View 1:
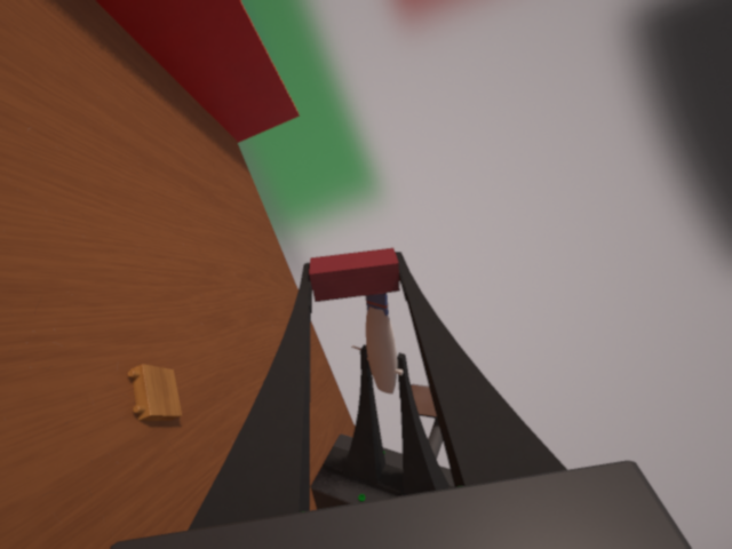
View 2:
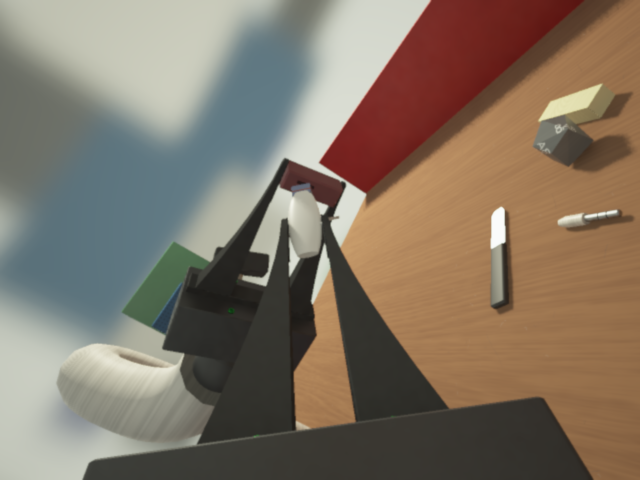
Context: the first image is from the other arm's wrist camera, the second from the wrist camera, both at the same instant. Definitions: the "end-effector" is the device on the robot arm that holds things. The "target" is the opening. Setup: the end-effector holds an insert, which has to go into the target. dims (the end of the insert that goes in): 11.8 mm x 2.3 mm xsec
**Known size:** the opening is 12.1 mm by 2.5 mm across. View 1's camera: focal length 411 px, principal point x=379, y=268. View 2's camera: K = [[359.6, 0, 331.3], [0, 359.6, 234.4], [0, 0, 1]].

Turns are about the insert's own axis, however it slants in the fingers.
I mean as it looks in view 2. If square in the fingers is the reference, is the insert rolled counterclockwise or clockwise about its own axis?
counterclockwise
